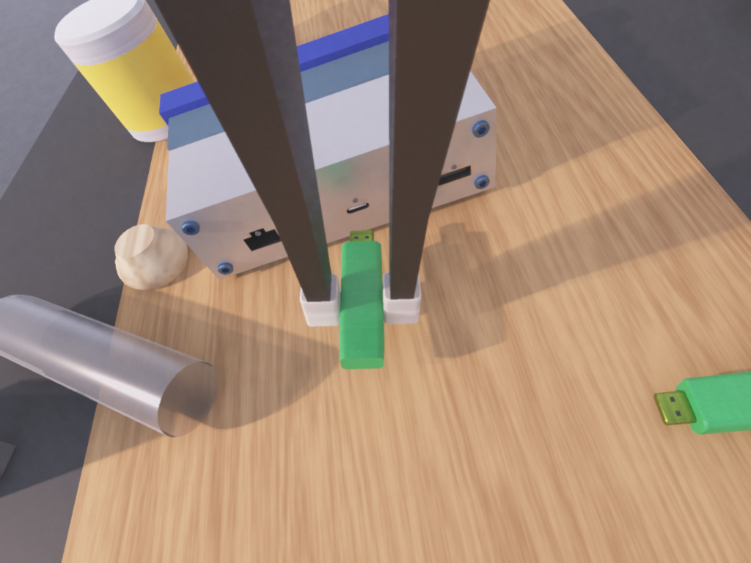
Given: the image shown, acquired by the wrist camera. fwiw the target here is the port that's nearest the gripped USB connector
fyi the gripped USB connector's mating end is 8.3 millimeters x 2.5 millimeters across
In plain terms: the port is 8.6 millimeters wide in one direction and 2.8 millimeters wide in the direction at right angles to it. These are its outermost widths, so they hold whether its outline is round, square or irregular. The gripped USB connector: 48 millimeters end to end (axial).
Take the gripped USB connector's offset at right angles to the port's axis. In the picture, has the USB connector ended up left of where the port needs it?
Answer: Yes
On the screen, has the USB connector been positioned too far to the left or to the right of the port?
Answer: It has been positioned too far to the left.
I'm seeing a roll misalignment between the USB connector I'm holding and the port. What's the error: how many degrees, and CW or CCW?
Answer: 11° CW
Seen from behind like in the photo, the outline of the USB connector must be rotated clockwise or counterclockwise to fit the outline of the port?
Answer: counterclockwise
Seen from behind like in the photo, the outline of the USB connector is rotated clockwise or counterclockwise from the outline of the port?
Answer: clockwise
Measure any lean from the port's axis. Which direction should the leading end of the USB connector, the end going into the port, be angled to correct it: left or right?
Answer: left
